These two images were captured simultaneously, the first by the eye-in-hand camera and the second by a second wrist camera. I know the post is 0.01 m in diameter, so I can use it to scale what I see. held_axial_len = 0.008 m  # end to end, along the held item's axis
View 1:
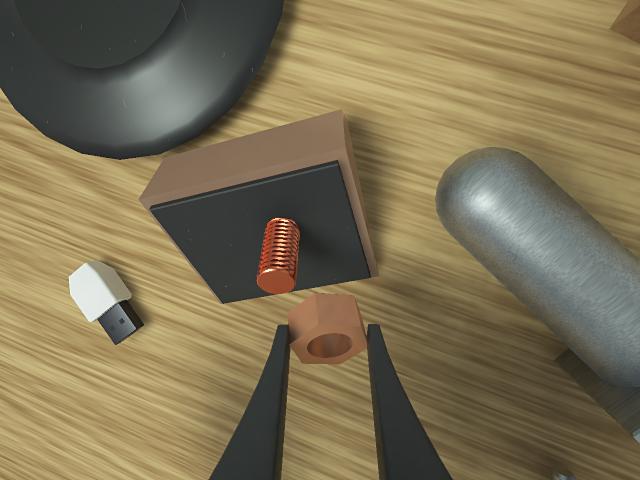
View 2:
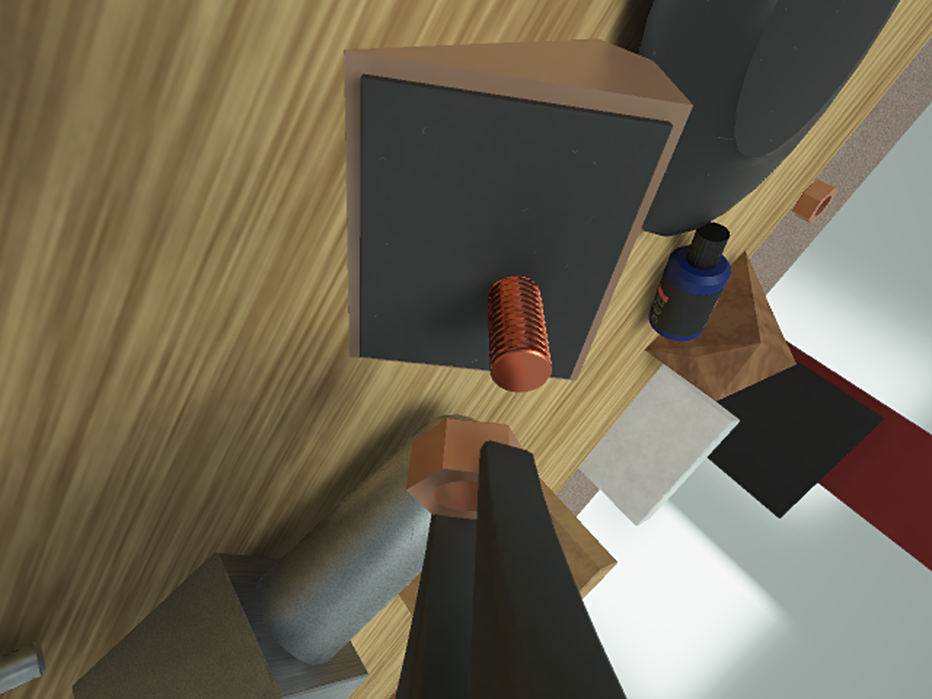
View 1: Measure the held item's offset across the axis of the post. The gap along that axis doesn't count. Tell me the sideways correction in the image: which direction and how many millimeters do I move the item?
Left, 12 mm
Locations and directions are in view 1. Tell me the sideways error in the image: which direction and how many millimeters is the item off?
Right, 12 mm
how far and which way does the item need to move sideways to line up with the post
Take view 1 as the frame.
12 mm left
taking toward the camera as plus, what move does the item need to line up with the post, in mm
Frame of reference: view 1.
+2 mm
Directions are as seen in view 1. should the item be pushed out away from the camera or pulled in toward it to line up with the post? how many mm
pulled in toward the camera, 2 mm
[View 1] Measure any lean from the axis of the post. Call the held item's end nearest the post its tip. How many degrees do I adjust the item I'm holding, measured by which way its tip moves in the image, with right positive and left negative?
6.6°
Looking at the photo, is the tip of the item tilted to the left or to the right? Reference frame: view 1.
To the left.
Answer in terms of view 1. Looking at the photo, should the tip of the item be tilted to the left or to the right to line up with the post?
To the right.
